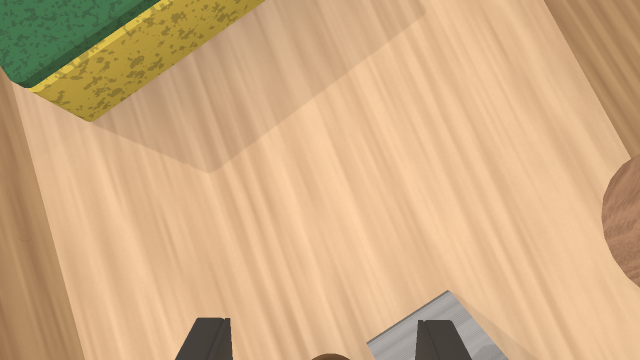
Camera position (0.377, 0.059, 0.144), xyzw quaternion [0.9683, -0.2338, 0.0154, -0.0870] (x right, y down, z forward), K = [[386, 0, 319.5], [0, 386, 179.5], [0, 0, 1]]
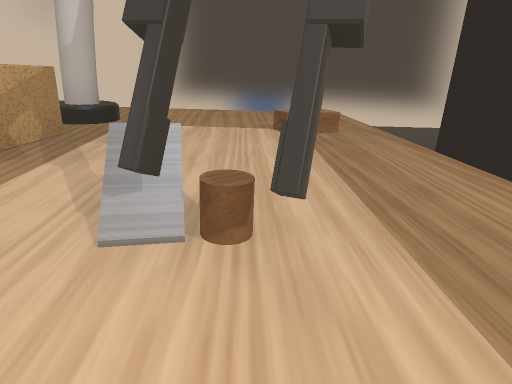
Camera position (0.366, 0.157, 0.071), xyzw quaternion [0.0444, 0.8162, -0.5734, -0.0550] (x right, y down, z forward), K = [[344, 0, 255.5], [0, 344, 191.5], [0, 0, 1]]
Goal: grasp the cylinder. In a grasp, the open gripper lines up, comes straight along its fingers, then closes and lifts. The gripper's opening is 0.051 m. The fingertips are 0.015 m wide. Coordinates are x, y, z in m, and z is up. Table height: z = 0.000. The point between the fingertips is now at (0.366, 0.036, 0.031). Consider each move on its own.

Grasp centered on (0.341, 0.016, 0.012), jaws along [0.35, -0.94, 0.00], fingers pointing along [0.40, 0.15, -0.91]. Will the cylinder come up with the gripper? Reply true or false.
false

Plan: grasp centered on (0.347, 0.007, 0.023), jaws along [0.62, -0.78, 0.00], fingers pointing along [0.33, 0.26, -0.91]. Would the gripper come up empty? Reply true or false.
true

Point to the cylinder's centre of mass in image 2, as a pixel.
(226, 205)

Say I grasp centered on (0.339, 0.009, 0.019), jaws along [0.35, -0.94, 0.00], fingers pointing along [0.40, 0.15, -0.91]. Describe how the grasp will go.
The fingers miss it, and close on air.

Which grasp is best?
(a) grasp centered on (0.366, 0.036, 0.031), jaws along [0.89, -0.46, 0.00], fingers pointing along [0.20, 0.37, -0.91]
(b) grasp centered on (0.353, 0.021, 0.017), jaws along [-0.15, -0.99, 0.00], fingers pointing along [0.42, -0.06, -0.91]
(b)

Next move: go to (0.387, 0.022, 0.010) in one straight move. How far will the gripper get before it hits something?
About 0.018 m

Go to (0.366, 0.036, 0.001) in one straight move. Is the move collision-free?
No
